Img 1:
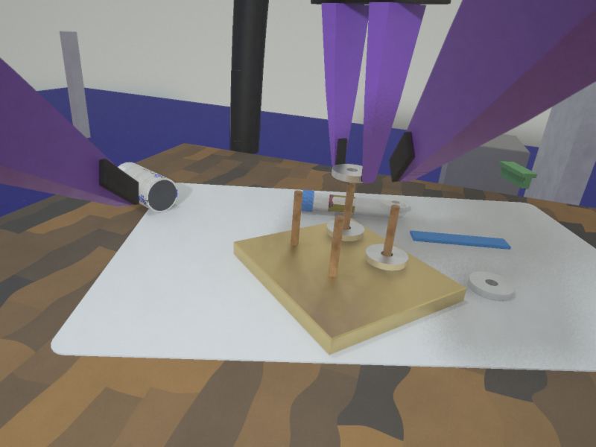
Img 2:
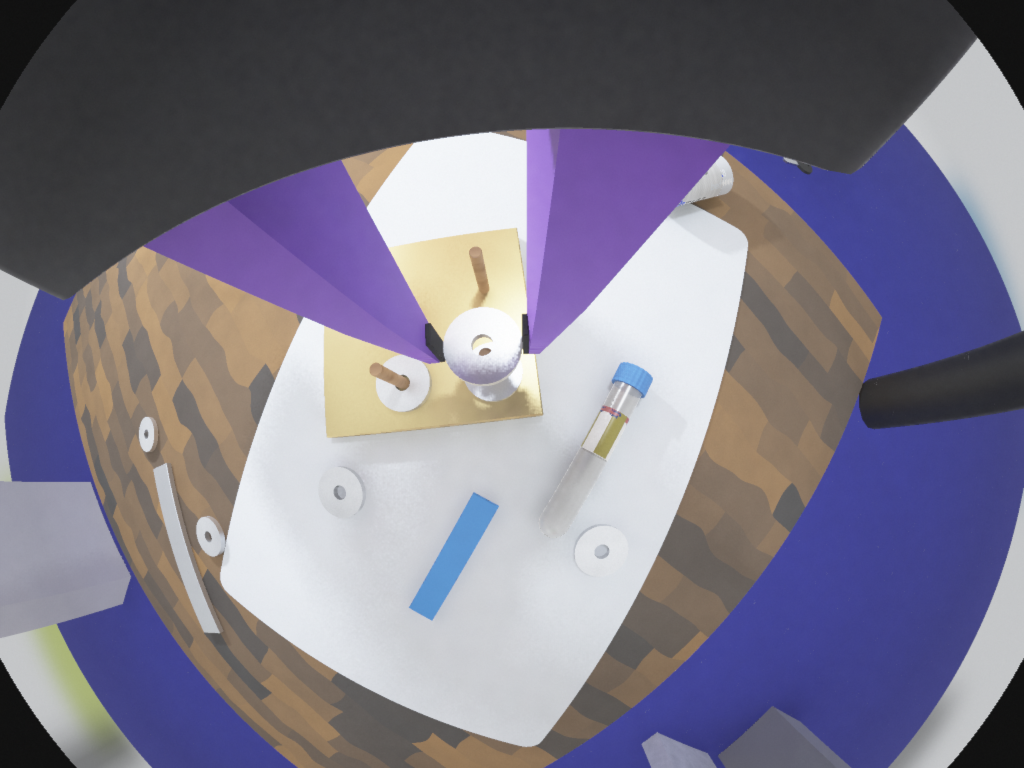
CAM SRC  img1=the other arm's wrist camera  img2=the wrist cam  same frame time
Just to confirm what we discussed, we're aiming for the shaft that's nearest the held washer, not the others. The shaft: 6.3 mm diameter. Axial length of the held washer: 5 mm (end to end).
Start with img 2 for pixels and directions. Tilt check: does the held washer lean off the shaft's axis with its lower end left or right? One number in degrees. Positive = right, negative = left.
0.0
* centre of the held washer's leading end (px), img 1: (351,176)
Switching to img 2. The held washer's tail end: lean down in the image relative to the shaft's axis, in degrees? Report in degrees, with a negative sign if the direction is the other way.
0.0
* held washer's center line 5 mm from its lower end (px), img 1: (352,170)
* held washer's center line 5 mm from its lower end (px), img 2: (482,345)
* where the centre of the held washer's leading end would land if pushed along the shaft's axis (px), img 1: (350,183)
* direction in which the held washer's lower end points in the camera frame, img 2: [0.02, 0.15, 0.99]
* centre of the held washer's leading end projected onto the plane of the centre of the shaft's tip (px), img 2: (485,351)
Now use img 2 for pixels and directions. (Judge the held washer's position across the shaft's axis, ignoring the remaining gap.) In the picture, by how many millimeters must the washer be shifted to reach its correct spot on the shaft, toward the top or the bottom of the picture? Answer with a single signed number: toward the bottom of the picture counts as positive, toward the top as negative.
+1.1 mm
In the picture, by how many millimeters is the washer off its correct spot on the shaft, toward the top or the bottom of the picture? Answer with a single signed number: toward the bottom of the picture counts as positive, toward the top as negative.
-1.1 mm
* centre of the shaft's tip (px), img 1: (351,183)
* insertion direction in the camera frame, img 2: [0.02, 0.15, 0.99]
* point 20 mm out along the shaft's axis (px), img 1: (354,159)
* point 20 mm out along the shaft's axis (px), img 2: (480,341)
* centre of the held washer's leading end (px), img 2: (483,348)
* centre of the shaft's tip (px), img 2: (485,354)
